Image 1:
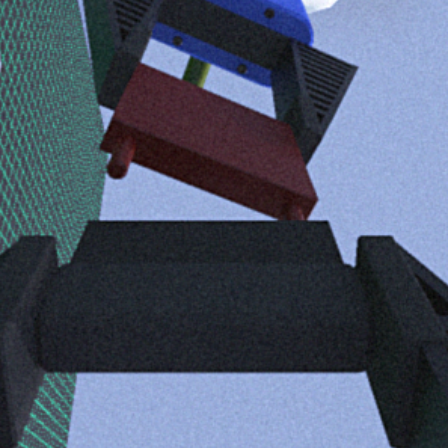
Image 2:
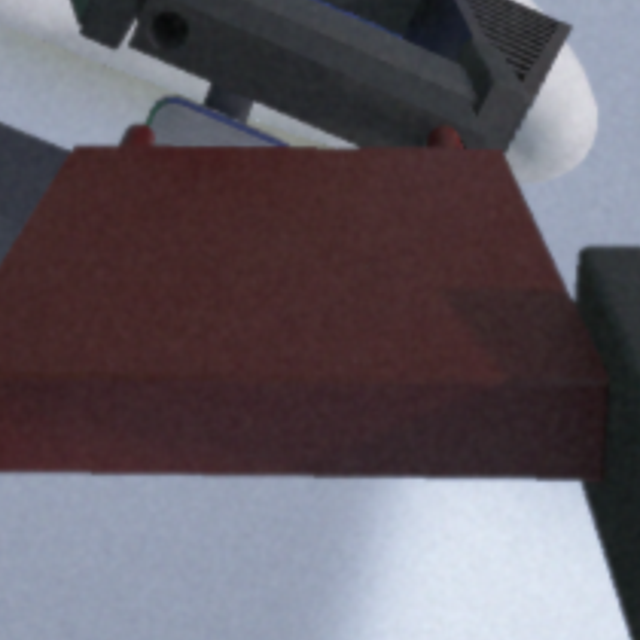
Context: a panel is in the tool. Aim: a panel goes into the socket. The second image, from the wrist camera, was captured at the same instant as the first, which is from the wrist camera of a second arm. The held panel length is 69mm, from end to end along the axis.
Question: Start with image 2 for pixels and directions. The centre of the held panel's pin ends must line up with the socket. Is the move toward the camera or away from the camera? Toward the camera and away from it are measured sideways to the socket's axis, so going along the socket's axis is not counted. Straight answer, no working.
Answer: toward
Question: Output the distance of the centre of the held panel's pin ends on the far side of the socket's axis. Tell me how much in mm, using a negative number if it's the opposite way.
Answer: 6.7
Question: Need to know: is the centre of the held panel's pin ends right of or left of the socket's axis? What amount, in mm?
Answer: left, 2.4 mm
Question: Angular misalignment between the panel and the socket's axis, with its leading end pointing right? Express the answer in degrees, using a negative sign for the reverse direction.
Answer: 1
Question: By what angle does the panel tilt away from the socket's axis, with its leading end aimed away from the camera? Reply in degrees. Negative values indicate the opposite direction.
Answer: 0
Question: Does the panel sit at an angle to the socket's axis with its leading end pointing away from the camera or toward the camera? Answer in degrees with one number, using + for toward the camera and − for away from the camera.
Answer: 0
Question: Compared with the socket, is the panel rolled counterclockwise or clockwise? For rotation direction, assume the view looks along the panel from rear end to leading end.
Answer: counterclockwise
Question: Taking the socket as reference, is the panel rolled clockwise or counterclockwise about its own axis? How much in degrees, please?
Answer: counterclockwise, 24 degrees
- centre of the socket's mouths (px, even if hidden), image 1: (208, 238)
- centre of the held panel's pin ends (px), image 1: (210, 208)
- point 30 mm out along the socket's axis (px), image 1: (210, 176)
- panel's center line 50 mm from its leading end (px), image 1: (210, 125)
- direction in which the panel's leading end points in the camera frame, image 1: [0.01, 0.29, -0.96]
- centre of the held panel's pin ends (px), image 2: (290, 138)
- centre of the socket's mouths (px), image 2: (308, 91)
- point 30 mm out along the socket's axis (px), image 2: (309, 172)
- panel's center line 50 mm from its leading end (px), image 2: (278, 314)
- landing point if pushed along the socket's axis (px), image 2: (291, 137)
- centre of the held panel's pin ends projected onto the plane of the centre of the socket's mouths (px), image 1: (210, 209)
